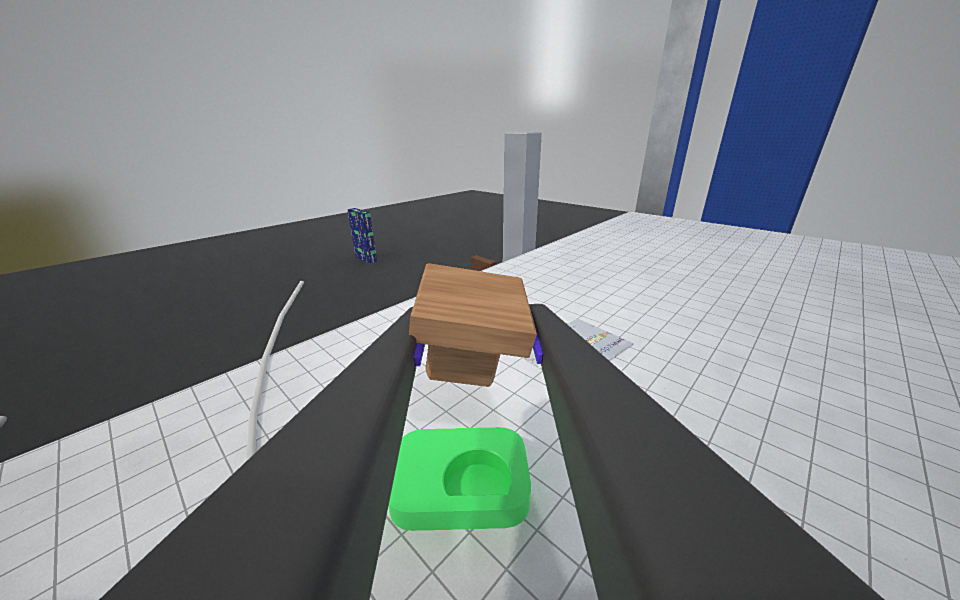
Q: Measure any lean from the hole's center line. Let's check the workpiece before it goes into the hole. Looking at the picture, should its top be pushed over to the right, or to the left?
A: Left
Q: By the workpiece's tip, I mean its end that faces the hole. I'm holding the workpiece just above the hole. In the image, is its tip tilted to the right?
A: No
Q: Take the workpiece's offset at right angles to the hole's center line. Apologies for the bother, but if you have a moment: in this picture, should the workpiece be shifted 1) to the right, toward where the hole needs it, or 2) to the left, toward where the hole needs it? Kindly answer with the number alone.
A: 1
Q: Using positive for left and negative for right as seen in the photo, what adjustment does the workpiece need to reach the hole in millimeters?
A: -5.5 mm
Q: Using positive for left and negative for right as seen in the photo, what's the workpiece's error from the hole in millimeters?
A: +5.5 mm
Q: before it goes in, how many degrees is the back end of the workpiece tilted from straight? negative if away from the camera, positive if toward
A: +4°
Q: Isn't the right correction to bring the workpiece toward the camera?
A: Yes
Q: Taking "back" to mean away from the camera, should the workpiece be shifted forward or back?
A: forward
